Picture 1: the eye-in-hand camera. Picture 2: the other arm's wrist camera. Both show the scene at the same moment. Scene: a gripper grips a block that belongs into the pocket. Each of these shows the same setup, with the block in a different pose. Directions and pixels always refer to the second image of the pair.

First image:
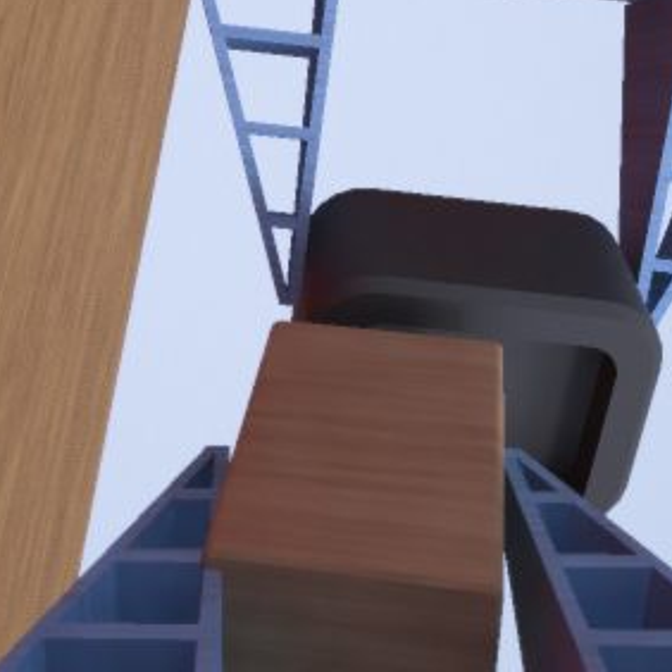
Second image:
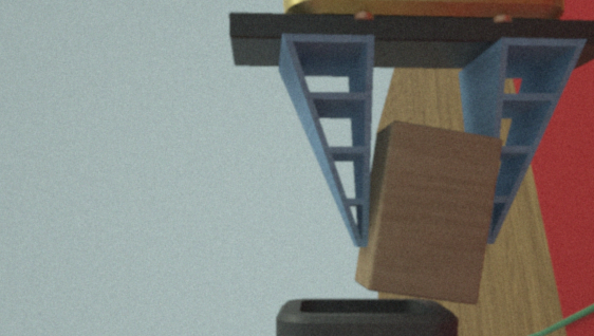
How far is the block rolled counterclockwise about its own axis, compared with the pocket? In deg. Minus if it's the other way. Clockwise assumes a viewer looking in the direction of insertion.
6
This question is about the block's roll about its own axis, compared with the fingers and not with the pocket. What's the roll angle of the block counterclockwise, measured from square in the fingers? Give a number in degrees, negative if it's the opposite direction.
0
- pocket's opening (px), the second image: (363, 305)

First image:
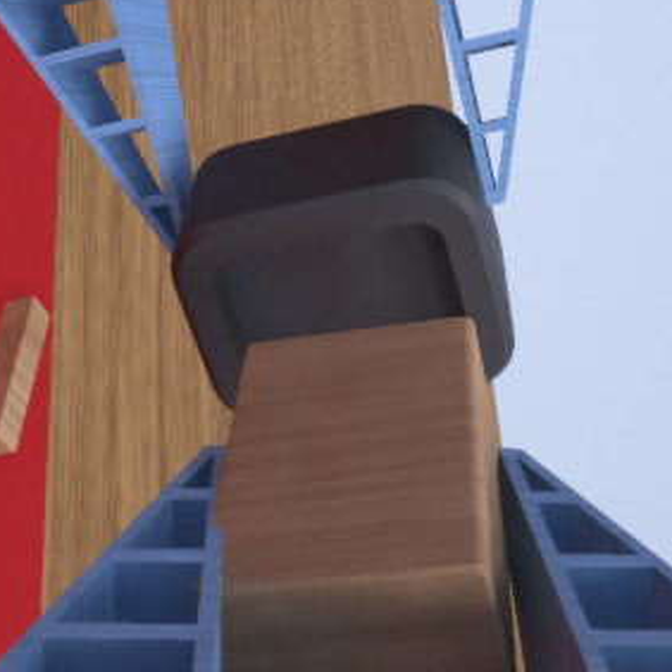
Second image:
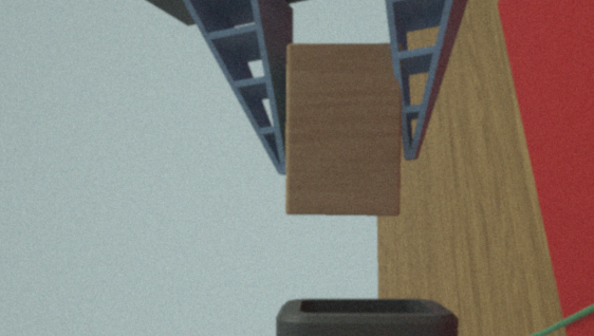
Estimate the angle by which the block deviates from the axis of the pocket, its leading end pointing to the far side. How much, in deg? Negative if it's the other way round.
1
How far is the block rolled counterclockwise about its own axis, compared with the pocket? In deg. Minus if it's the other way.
-3
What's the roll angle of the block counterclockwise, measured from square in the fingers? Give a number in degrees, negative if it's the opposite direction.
14
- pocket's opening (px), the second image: (363, 305)
